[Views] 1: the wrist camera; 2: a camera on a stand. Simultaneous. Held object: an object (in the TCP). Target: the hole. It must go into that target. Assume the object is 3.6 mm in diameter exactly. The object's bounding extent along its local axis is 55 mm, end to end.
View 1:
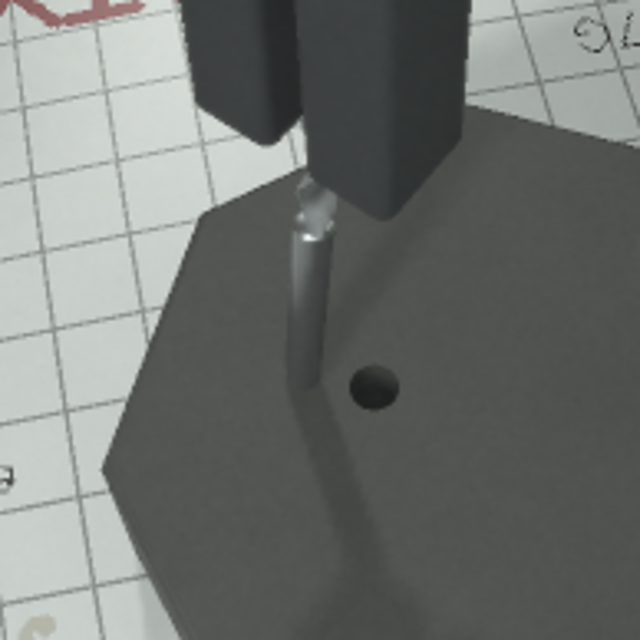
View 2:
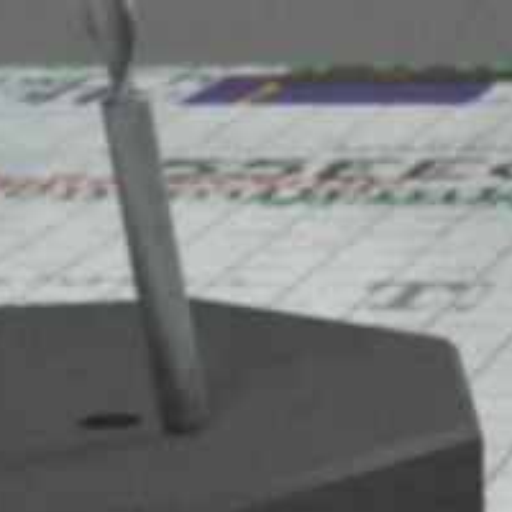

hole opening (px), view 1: [374, 387]
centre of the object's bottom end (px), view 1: [302, 377]
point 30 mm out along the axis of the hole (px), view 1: [371, 232]
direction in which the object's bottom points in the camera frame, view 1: [-0.11, 0.51, 0.85]
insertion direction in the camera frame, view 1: [-0.03, 0.40, 0.92]
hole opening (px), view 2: [110, 421]
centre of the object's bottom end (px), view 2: [186, 426]
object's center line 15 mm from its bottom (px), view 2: [148, 227]
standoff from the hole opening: 0.4 mm
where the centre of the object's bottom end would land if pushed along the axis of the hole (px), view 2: [186, 431]
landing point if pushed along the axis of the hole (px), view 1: [302, 379]
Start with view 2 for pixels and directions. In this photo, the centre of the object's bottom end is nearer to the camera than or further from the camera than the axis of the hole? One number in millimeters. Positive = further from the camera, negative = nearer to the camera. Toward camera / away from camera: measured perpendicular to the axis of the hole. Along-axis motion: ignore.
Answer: -4.3
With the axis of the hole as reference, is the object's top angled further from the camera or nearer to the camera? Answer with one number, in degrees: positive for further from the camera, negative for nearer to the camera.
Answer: -4
